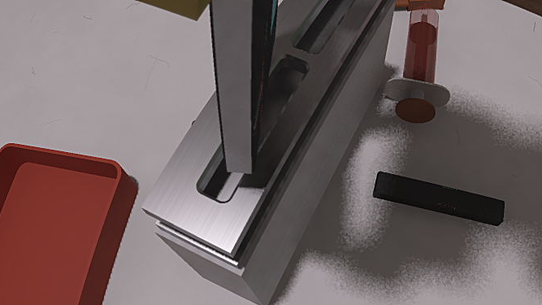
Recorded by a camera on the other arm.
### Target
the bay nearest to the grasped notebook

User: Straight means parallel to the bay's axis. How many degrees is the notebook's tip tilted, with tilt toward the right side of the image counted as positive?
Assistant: -4.0°
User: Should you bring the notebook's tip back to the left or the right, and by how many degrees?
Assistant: The right, 4.0°
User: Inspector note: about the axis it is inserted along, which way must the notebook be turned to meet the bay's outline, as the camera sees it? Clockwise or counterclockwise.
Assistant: clockwise
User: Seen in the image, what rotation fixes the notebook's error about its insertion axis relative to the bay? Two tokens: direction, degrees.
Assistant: clockwise 22.0
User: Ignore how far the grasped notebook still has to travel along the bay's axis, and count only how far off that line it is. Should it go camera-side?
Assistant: Yes.
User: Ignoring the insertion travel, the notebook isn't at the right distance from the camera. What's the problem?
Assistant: It's too far from the camera.
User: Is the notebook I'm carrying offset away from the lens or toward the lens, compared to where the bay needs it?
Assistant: It's offset away from the lens.
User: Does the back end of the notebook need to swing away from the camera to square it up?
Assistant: No
